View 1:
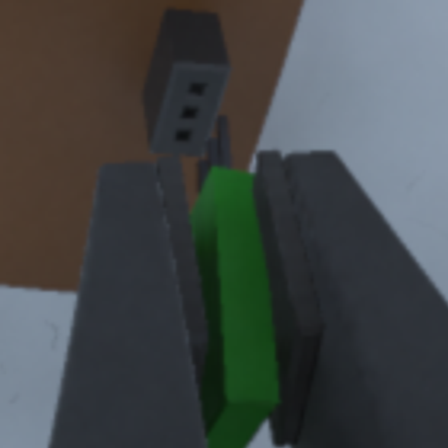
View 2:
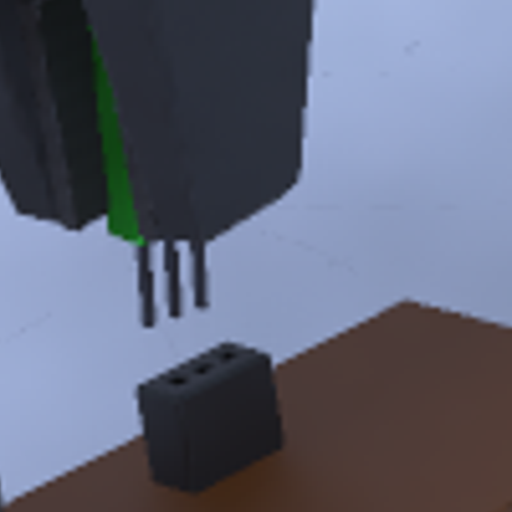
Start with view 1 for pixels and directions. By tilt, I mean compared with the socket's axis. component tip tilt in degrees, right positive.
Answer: 4
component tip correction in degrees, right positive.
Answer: -4
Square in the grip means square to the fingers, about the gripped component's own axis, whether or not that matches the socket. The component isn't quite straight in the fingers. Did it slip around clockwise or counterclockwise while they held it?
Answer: It slipped around clockwise, 14 degrees.
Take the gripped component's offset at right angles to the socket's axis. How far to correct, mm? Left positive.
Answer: 1.3 mm
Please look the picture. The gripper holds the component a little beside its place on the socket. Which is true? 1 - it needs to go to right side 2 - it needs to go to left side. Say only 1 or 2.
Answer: 2
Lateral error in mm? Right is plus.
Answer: 1.3 mm
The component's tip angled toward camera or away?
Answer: toward
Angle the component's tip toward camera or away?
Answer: away
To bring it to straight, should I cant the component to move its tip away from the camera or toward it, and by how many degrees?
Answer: Tip away from the camera, 3°
